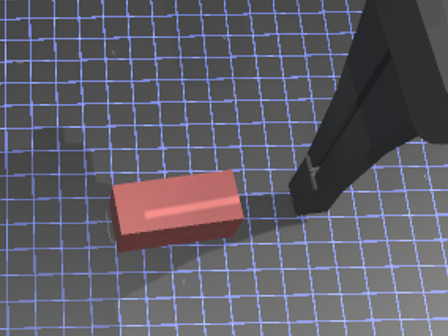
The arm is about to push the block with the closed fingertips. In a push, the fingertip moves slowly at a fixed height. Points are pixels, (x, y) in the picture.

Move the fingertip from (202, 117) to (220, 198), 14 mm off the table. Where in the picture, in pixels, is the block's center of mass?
(174, 211)

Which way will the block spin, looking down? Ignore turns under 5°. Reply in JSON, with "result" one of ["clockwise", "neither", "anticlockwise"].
{"result": "clockwise"}
